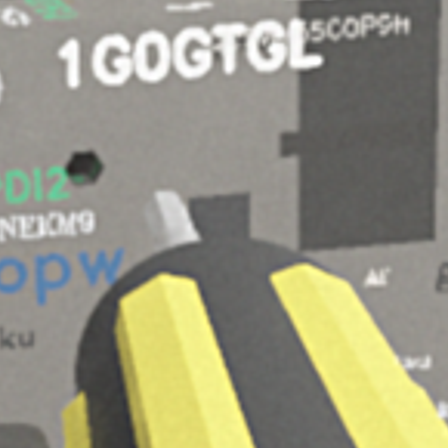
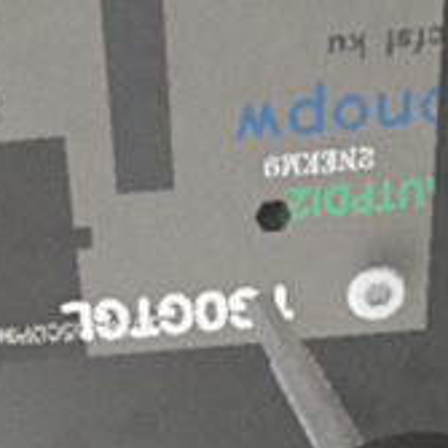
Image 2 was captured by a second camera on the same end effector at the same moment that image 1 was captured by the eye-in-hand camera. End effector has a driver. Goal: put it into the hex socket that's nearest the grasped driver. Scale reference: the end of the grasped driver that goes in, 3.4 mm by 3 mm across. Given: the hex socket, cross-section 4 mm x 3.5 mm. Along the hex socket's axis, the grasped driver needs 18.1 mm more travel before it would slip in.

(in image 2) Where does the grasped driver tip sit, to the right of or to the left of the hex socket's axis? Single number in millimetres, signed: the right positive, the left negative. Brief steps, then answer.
Tip at [260, 307], hex socket at [273, 216]
Gap along the axis ≈ 18.1 mm
Pushed straight in, it lands at [242, 225]
Its miss has a component of 32.2 px to the left
Scale that way ≈ 9.83 px/mm
Offset = 32.2 / 9.83 = 3.3 mm
Final answer: -3.3

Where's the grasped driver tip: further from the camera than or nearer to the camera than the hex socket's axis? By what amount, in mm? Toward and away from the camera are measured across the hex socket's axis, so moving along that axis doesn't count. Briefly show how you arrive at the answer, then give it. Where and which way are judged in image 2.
Image 2: tip at [260, 307], hex socket at [273, 216]
Image 1: tip at [163, 208], hex socket at [84, 168]
Let g be the gap along the axis, d the offset away from image 2's camera, and s the offset to the right in image 2
s ≈ -3.3 mm
In image 2 it looks 7.6 mm out along the axis: 0.42 g + 0.91 d + 0.03 s = 7.6
In image 1 it looks 6.8 mm out along the axis: 0.31 g - 0.87 d - 0.38 s = 6.8
Solving: g = 18.1 mm, d = 0.1 mm
Final answer: further, 0.1 mm

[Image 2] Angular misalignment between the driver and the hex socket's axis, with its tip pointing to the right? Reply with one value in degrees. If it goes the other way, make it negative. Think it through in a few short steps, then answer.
Tip at [260, 307]
20 mm back along its center line: [324, 419]
If it were straight, that would be at [287, 424]
The difference has a component of 37.0 px to the right
At about 12.71 px/mm, that's 37.0 / 12.71 = 2.9 mm
Its tail end leans asin(2.9 / 20) = 8° that way, so its tip points to the left
Final answer: -8
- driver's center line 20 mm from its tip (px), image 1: [191, 286]
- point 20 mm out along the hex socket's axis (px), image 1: [131, 226]
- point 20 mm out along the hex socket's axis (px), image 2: [298, 306]
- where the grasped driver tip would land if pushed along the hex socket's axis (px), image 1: [116, 157]
